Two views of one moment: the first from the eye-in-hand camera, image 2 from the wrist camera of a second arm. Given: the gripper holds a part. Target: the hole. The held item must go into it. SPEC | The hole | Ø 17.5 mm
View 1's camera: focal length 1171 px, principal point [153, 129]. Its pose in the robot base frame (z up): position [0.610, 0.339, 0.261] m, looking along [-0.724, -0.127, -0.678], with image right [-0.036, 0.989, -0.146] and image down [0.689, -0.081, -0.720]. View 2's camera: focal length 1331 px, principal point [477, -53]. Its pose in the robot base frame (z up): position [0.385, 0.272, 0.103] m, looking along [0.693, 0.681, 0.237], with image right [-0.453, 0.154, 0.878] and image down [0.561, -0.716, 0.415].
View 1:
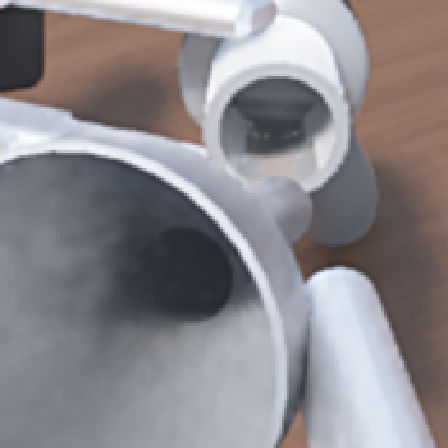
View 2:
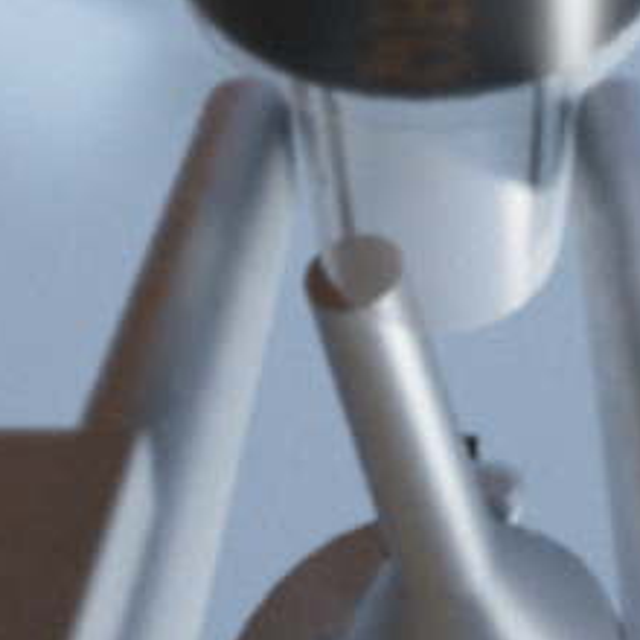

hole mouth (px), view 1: [276, 132]
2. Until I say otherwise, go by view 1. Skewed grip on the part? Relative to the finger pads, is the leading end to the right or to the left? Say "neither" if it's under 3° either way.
right
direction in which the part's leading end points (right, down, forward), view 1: [0.31, -0.09, 0.95]
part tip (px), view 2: [353, 271]
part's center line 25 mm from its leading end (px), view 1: [235, 240]
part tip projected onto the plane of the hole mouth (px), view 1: [277, 185]
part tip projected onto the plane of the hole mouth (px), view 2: [345, 215]
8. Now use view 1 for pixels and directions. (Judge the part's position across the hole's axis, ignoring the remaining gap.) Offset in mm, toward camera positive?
-9 mm
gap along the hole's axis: 10 mm
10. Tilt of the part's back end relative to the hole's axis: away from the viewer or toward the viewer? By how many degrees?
12.0° toward
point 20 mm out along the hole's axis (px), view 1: [279, 174]
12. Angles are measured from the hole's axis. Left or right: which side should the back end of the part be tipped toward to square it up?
Right
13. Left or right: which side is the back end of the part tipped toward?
Left
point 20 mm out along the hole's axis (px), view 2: [443, 325]
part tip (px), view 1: [278, 209]
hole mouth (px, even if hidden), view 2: [439, 221]
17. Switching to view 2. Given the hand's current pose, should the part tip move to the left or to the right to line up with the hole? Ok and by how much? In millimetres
8 mm right
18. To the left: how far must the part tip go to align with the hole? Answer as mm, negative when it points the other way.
-8
